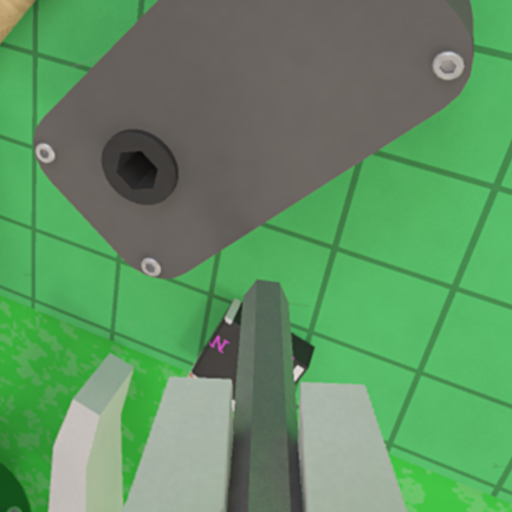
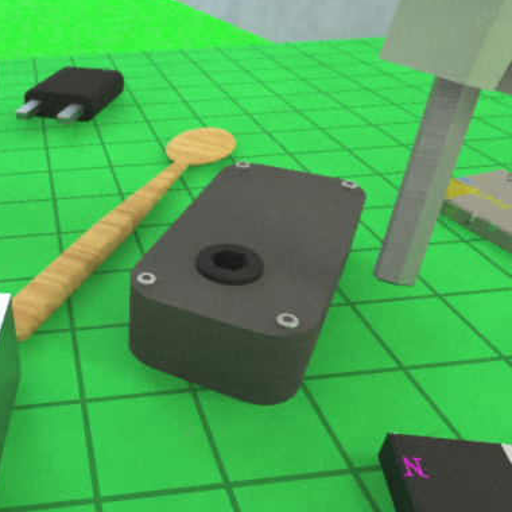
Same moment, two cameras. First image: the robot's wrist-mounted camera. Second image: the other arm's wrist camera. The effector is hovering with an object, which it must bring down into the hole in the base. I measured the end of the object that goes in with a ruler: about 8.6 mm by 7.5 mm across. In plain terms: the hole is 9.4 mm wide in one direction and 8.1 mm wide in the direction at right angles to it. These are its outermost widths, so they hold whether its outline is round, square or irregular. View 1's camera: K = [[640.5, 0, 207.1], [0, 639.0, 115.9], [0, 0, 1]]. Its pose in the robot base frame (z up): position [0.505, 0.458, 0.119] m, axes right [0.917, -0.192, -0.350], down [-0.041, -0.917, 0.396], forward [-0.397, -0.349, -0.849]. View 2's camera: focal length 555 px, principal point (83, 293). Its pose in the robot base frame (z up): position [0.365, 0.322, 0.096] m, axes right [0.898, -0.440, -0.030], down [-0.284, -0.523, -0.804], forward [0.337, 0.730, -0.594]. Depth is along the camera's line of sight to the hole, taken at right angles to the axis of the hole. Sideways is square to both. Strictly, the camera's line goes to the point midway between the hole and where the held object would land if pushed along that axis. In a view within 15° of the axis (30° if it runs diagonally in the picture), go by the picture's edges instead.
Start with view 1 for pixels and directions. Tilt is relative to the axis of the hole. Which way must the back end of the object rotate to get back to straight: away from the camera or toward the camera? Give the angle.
Away from the camera, 21°
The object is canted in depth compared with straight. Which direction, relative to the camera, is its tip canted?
Away from the camera
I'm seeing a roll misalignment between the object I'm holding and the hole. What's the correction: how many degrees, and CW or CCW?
18° CCW
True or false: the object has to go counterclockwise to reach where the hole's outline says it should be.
True.
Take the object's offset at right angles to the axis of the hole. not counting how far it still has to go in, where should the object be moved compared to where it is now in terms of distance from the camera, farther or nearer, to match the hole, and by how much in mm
nearer, 6.4 mm
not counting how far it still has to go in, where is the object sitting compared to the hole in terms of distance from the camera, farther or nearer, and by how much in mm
farther, 6.4 mm
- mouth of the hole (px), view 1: (136, 170)
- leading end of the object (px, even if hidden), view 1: (265, 297)
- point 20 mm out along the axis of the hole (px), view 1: (83, 226)
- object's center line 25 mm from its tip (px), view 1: (265, 370)
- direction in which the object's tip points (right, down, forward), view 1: [0.09, -0.16, 0.98]
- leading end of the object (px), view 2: (392, 281)
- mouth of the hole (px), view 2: (229, 260)
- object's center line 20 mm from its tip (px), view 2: (422, 188)
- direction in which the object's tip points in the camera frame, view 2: [-0.15, 0.94, 0.30]
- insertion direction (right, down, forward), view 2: [0.03, 0.80, 0.59]
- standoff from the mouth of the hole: 2.4 mm
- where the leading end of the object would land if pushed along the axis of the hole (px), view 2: (388, 290)
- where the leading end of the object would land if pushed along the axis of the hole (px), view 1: (269, 289)
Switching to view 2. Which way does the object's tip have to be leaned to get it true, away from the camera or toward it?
Away
